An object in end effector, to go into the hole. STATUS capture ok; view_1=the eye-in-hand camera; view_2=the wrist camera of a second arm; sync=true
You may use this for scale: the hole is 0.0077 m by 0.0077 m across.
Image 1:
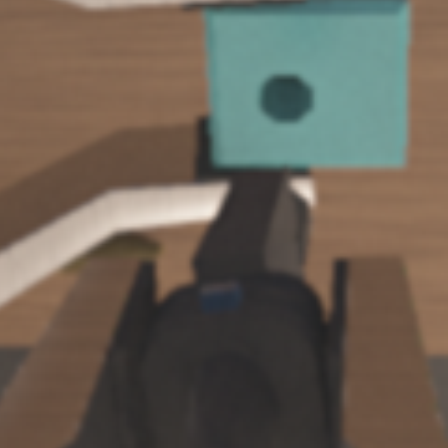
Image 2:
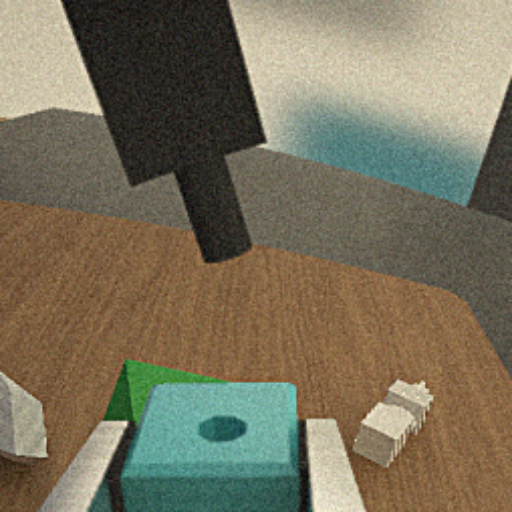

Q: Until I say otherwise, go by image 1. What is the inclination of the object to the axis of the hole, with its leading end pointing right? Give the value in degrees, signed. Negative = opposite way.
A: 2

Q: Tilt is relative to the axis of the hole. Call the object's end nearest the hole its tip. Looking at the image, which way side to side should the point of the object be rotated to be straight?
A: Left

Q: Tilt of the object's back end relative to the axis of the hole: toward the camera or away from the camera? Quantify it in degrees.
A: toward, 15°

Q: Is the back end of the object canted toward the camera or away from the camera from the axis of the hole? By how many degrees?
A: toward, 15°

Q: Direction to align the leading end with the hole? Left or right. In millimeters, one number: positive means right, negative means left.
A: -1.4

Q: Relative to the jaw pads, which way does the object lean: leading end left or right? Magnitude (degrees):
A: 0°

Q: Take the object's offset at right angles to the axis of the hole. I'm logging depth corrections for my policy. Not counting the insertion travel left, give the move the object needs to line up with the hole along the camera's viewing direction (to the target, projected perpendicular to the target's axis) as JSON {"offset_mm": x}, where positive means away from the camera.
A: {"offset_mm": -1.8}
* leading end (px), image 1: (283, 213)
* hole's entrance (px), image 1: (285, 98)
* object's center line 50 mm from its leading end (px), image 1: (243, 377)
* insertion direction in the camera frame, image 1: [-0.03, -0.60, 0.80]
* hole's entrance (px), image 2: (221, 428)
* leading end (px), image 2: (228, 253)
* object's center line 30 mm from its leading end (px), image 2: (161, 47)
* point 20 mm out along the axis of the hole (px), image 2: (215, 307)
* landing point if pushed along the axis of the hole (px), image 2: (235, 424)
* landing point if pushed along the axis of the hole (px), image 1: (294, 111)

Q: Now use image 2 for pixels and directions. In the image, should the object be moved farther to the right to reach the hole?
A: No

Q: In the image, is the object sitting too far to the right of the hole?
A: Yes
